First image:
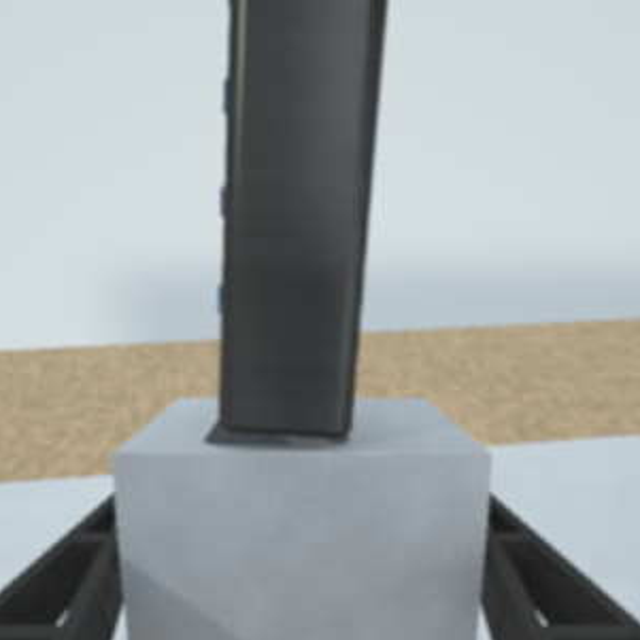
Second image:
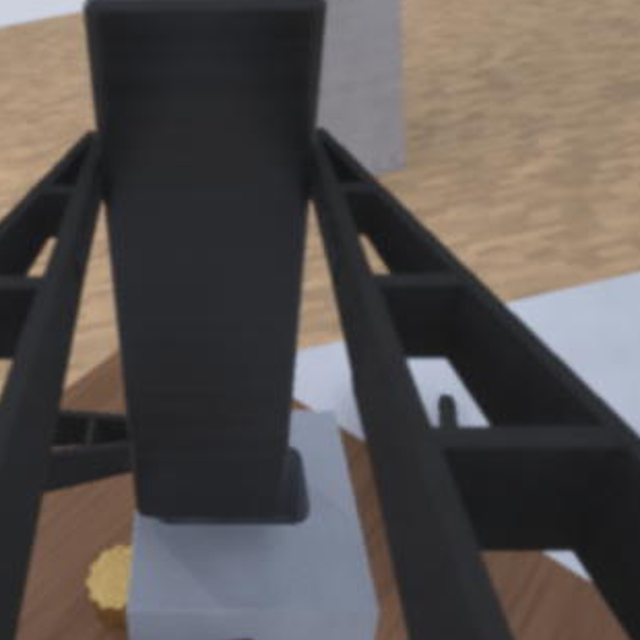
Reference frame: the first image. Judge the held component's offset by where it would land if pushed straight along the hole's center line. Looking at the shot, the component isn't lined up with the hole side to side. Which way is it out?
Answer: Right
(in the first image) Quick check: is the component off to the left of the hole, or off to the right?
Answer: It's off to the right.
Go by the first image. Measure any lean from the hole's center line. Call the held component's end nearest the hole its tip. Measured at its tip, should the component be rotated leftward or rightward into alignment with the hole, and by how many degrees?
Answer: Rightward, 4°
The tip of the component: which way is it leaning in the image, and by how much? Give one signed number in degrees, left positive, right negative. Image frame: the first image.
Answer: 4°
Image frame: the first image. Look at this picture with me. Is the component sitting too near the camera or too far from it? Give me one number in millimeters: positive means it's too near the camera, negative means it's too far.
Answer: +5.0 mm
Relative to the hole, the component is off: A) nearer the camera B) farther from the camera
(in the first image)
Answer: A
